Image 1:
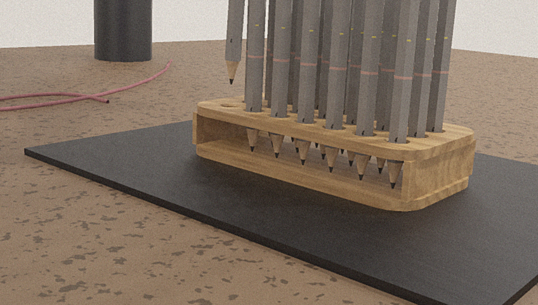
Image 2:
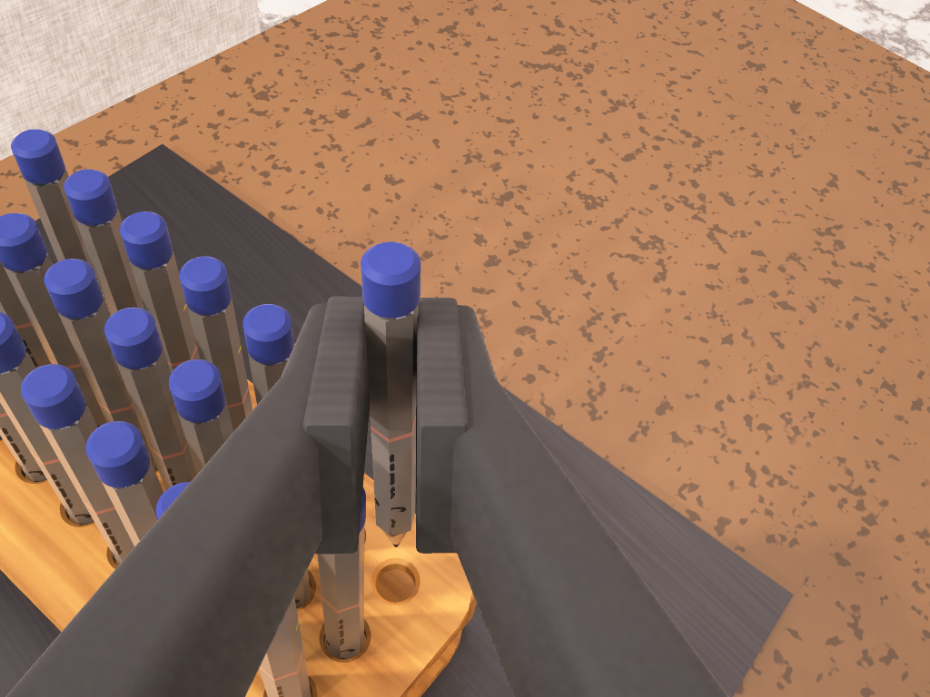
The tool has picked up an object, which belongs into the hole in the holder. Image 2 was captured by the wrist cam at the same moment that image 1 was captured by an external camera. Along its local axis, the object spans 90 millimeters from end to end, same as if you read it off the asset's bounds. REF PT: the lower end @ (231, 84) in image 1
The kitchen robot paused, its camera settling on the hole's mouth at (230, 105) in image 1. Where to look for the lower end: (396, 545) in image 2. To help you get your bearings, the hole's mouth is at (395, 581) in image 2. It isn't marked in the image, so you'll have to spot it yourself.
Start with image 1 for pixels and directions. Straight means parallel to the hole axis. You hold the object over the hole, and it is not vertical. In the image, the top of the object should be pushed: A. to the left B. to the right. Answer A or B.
A
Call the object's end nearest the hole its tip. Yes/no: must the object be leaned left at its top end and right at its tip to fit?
yes
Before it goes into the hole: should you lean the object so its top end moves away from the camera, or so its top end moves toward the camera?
away
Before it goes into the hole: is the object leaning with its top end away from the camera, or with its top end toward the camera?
toward
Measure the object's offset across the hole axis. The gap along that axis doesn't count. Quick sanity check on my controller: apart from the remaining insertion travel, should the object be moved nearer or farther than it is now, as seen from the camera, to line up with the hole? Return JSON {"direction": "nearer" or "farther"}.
{"direction": "farther"}
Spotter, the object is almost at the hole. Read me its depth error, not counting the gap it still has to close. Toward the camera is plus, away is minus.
+4 mm
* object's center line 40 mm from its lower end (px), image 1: (236, 5)
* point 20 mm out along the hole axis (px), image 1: (231, 67)
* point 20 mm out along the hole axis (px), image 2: (398, 545)
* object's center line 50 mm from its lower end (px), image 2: (393, 418)
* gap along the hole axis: 12 mm
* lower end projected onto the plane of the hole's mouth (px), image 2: (394, 566)
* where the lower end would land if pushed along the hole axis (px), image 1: (230, 106)
